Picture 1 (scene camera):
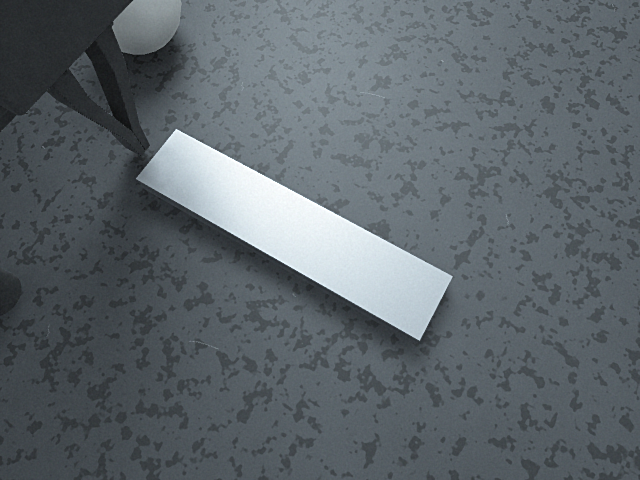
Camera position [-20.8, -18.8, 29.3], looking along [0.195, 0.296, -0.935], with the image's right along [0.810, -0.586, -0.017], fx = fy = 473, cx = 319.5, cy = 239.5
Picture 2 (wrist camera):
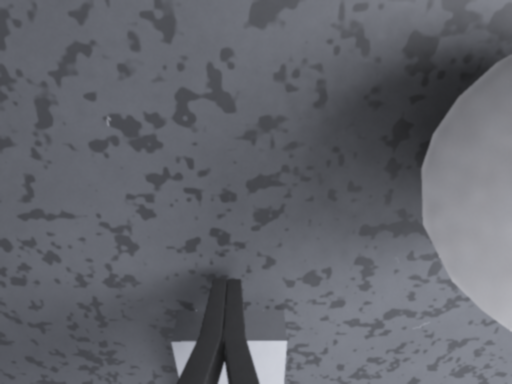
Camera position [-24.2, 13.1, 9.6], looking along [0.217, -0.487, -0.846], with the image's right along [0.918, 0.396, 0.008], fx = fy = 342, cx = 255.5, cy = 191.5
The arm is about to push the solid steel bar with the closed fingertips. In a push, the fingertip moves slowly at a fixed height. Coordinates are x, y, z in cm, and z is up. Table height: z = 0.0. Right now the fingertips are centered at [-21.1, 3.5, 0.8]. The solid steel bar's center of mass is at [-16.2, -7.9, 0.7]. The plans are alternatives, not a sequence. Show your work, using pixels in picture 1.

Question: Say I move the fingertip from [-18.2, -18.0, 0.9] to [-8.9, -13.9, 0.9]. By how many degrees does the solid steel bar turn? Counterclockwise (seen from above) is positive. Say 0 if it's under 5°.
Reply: Center of mass: [287, 229]
Path: [356, 378] to [434, 236]
Looking along the push, its line passes 8.4 cm right of the center of mass.
Pushing on the right turns it counterclockwise.
Answer: 30

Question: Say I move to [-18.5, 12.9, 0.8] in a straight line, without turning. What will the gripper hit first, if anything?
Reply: Path of the gripper's tip: [137, 146] to [109, 43]
Height above the table: 0.8 cm to 0.8 cm
After 6.4 cm, a finger hits the ball at [97, 21].
Answer: The ball
